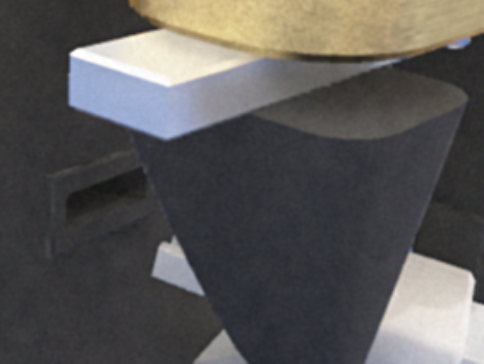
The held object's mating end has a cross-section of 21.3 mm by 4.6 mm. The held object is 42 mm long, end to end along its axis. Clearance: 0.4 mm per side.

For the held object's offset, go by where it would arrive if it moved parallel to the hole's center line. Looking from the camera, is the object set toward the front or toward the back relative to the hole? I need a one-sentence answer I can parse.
It is set toward the front.
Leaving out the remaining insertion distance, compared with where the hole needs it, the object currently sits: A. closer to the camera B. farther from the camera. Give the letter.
A
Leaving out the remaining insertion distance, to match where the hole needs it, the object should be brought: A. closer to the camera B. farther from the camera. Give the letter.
B
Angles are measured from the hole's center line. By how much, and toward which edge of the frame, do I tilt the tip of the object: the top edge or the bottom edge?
9° toward the bottom edge
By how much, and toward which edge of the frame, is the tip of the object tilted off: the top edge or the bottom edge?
9° toward the top edge
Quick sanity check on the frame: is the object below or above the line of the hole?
Below
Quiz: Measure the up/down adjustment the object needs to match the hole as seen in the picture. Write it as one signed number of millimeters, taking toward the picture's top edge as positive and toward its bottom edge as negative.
+3.8 mm
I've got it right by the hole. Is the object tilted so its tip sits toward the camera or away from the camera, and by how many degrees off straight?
Tip toward the camera, 17°
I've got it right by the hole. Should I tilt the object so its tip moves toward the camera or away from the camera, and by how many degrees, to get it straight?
Tip away from the camera, 17°
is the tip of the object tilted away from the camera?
no
